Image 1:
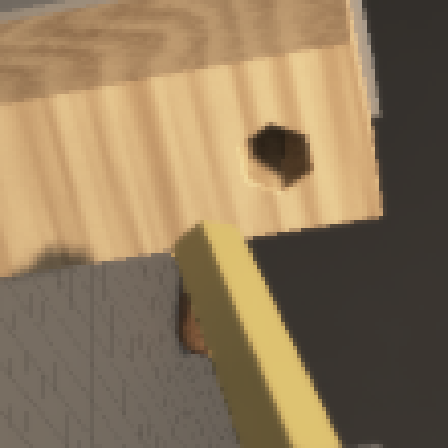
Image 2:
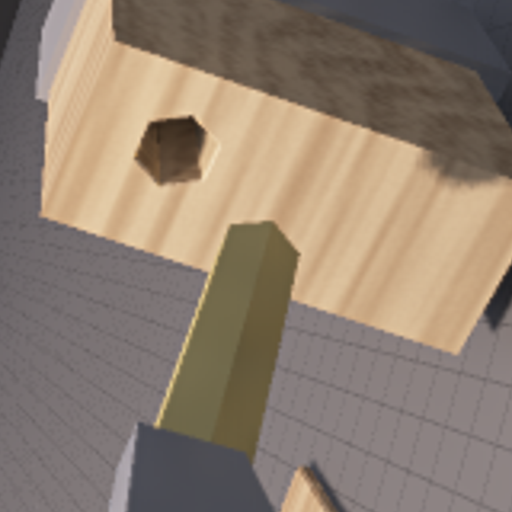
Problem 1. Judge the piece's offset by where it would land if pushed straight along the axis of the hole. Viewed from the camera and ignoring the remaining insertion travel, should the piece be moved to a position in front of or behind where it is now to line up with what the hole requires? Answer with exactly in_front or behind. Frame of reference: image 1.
in_front

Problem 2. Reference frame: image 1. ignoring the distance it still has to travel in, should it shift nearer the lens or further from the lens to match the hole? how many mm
nearer the lens, 3.4 mm

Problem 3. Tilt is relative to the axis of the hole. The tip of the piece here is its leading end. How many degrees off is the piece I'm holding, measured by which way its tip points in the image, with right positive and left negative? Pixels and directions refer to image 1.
-14.2°

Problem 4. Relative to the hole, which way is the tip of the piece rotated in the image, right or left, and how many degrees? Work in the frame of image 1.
Left, 14.2 degrees

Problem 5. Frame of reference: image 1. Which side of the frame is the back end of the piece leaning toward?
Right

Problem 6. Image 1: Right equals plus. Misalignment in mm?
-8.3 mm

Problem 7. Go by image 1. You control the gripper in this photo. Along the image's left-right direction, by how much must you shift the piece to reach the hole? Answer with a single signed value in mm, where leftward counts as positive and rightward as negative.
-8.3 mm

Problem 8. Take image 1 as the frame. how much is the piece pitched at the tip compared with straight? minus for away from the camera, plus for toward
-2.7°
